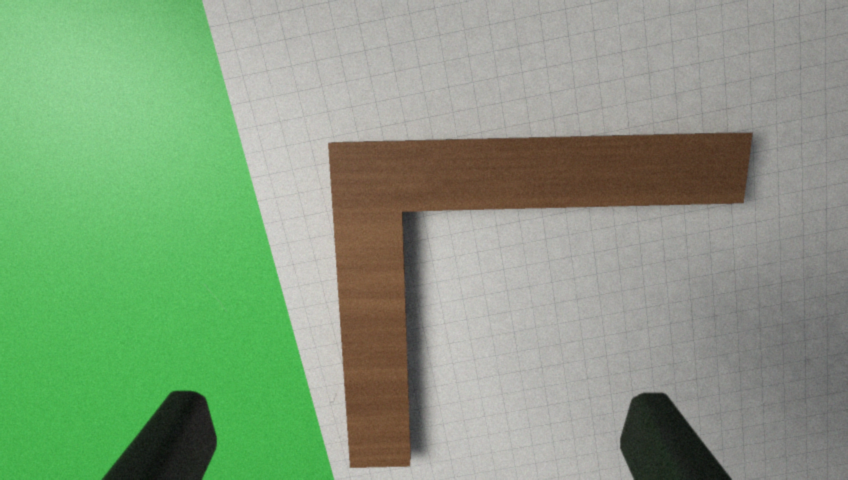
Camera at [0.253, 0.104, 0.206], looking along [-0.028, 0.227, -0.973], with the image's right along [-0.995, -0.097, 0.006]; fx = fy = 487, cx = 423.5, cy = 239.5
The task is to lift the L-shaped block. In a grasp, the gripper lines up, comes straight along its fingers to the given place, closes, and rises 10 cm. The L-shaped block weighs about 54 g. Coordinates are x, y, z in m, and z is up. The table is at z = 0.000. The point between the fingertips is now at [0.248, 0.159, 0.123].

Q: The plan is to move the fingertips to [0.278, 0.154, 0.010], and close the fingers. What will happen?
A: It's held firmly, and lifts cleanly.

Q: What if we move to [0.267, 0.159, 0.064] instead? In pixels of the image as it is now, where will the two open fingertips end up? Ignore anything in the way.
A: [230, 303] and [490, 304]

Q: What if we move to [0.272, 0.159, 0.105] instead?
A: [139, 364] and [491, 366]

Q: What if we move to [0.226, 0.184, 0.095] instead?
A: [342, 449] and [647, 450]
